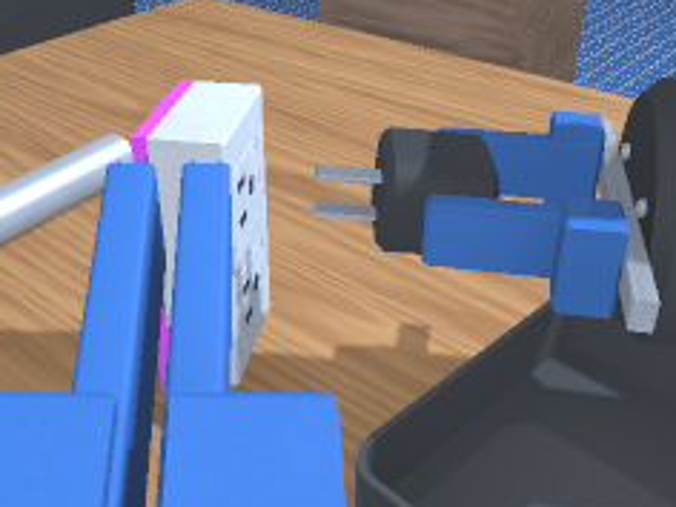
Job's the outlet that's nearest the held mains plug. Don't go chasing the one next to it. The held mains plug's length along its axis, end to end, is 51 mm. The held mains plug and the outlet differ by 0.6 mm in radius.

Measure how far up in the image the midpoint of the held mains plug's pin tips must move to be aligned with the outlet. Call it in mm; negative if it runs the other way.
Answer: -5.6
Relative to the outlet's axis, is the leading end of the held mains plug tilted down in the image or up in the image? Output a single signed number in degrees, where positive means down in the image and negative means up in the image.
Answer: 0
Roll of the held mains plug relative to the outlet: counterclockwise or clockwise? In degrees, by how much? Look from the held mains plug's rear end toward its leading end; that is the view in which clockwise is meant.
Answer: 0°
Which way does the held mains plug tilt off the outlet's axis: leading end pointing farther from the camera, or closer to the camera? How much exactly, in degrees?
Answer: 12° closer
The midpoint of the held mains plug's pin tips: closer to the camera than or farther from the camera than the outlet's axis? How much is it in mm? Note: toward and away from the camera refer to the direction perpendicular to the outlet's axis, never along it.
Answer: Hard to tell from this view: somewhere between 10.0 mm closer and 6.0 mm farther. A closer look or another angle would help.
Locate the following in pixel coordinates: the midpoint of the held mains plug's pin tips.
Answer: [315, 181]
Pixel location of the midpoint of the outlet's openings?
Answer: [246, 193]
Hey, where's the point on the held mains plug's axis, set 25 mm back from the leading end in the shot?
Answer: [398, 188]
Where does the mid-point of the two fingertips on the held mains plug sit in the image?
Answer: [429, 191]
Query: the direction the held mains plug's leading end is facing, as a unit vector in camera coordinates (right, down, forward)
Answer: [-1.00, -0.09, 0.04]
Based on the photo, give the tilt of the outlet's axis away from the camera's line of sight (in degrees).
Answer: 76
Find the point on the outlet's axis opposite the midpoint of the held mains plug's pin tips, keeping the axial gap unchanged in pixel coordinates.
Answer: [317, 199]
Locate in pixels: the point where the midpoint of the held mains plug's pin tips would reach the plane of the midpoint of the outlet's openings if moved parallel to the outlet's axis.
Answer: [242, 175]
